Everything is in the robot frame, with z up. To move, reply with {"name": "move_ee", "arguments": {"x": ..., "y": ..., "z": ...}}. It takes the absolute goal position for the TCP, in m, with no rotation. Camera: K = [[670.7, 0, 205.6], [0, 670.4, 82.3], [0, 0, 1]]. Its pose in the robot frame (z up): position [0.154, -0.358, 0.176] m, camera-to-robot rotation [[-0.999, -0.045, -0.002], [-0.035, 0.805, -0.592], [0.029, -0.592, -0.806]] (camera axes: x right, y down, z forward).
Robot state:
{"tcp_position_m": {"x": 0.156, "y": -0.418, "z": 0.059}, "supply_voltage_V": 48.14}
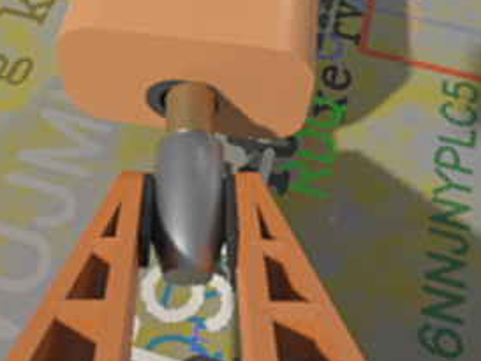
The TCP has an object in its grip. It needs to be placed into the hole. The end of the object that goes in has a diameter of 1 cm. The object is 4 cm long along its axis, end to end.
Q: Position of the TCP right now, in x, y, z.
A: {"x": 0.156, "y": -0.418, "z": 0.059}
